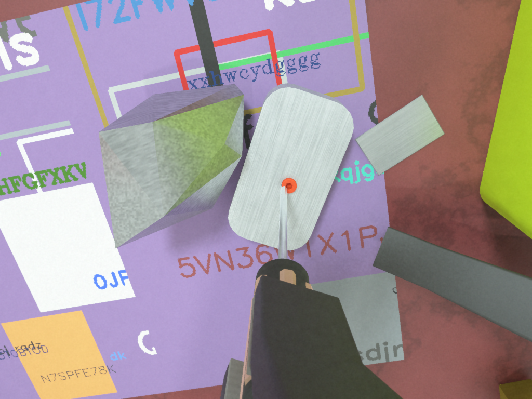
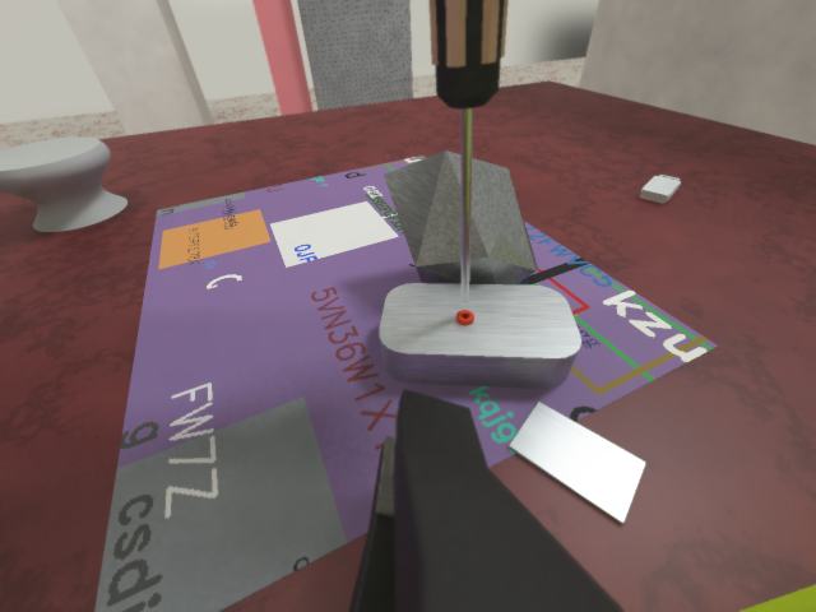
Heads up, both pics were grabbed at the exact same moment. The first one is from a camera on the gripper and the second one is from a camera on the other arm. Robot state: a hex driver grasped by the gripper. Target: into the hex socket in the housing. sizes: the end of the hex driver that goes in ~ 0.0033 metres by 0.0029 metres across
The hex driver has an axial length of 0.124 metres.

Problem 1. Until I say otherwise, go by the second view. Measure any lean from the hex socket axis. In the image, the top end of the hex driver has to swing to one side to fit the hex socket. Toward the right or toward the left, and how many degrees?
Toward the right, 3°

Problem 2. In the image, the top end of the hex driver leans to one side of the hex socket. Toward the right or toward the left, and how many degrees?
Toward the left, 3°

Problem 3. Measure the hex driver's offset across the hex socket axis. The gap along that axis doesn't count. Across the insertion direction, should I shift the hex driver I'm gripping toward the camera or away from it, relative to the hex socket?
I should shift it toward the camera.

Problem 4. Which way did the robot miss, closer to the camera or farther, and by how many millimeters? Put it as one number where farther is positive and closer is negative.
+2.8 mm

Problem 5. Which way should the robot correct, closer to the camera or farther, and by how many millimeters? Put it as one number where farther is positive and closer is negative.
-2.8 mm
